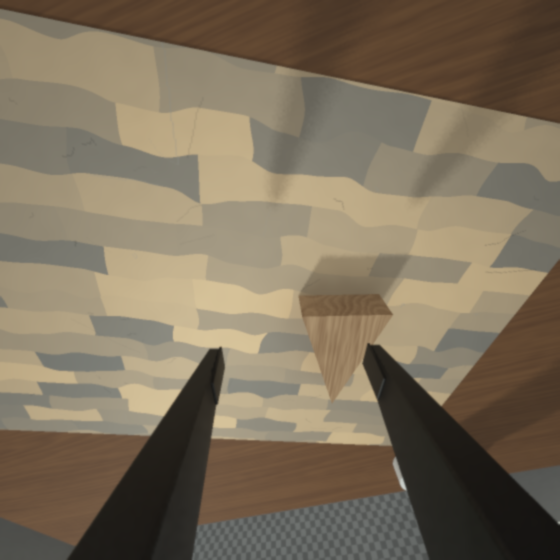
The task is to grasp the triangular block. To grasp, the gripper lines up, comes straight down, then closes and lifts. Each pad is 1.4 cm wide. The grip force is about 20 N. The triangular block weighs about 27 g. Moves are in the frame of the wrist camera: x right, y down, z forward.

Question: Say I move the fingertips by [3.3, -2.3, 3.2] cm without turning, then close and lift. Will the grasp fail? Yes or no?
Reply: No
